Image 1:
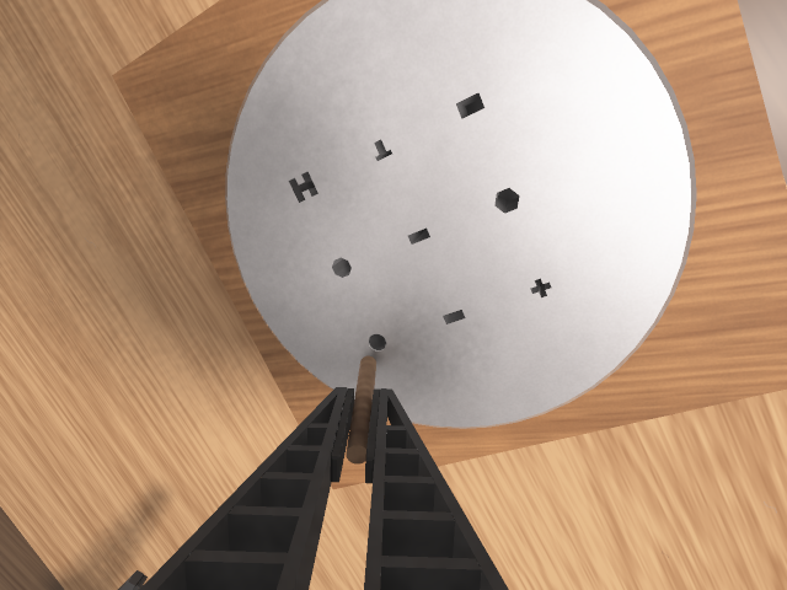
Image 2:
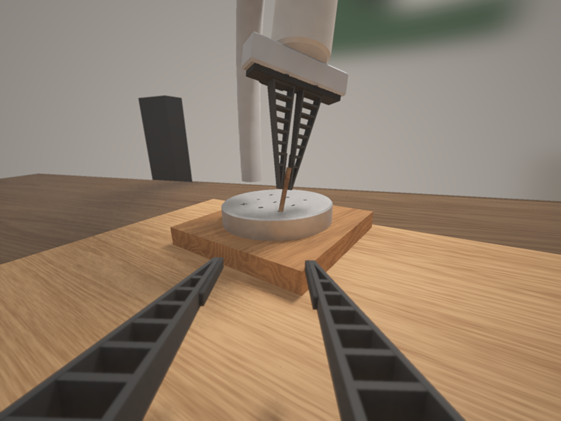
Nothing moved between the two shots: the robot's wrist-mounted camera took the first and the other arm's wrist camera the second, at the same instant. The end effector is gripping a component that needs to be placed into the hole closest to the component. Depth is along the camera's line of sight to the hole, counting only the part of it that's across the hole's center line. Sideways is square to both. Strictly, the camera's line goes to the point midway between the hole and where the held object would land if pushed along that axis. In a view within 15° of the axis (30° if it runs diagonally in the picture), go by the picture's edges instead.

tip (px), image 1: [368, 363]
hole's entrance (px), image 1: [377, 342]
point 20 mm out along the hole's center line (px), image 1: [357, 372]
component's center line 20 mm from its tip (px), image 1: [364, 396]
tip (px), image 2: [280, 211]
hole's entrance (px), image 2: [279, 211]
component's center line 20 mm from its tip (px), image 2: [284, 192]
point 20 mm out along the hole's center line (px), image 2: [279, 192]
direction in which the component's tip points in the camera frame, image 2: [-0.18, 0.97, 0.18]
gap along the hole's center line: 1.9 mm
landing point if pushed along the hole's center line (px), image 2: [280, 213]
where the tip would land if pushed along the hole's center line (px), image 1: [370, 360]

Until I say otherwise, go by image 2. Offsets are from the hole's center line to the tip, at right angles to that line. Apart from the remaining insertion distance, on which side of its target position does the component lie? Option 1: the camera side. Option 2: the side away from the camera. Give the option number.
1

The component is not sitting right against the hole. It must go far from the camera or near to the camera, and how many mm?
Far from the camera, by 7.0 mm.

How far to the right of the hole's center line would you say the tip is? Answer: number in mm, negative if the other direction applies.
1.0

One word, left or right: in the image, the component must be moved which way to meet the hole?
left

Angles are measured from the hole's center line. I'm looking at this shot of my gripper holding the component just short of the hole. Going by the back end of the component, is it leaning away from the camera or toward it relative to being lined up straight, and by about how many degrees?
Away from the camera, 7°

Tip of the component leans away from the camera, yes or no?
No
